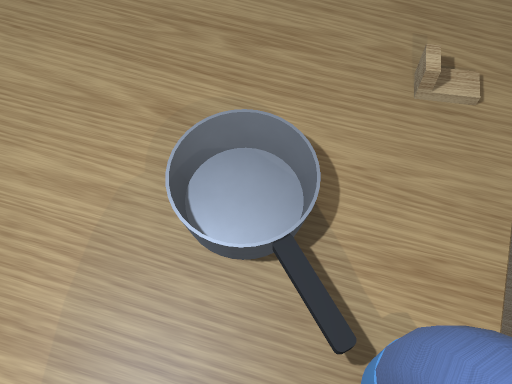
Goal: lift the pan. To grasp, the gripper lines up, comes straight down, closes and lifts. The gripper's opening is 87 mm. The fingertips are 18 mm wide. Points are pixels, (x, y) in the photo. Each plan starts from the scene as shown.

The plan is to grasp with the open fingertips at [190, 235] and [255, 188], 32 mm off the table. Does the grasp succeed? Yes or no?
No

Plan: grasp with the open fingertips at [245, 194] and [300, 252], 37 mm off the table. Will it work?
No
